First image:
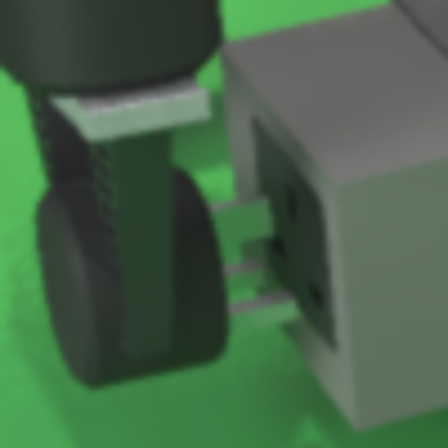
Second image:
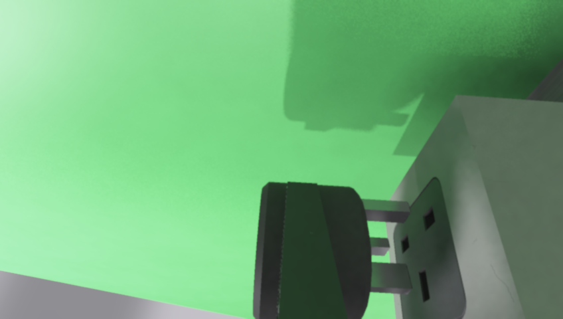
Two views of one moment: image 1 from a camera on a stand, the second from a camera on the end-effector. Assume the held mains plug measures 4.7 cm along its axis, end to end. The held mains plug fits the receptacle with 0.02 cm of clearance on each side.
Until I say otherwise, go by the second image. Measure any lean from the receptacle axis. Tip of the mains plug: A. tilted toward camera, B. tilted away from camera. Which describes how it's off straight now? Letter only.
B
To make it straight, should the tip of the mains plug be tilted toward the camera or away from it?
The tip should be tilted 2.3° toward the camera.
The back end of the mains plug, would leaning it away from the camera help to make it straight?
Yes
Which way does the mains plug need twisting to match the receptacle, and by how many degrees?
Clockwise, 10.1°
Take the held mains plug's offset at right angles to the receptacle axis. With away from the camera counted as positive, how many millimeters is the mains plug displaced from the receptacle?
1.3 mm
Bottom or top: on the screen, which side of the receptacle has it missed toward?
top
